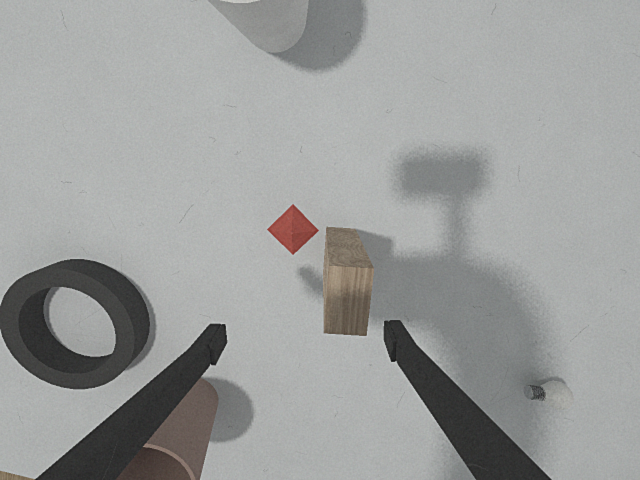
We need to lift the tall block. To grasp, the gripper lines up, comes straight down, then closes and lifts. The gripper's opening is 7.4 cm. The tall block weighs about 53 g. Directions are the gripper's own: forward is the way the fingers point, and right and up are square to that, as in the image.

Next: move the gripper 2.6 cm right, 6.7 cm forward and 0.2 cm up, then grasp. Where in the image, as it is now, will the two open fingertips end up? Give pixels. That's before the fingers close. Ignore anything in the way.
(294, 277) and (405, 275)

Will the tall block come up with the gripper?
Yes.
